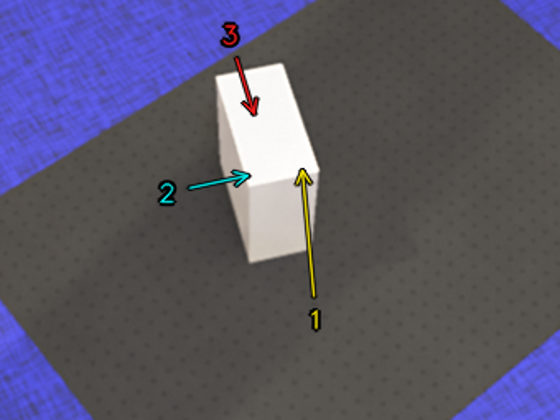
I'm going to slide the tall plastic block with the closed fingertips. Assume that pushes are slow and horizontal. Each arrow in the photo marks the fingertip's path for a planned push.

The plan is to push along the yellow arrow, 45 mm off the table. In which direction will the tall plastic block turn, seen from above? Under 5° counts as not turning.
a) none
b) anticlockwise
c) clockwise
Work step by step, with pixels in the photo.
The push goes from (314, 296) to (302, 170).
In the photo, it goes mostly up.
The center of mass is at (265, 166). Projected to the push's height, it's at (265, 153).
The push's line passes right of the center of mass.
Pushing up, right of the center of mass, turns it counterclockwise.
Answer: b
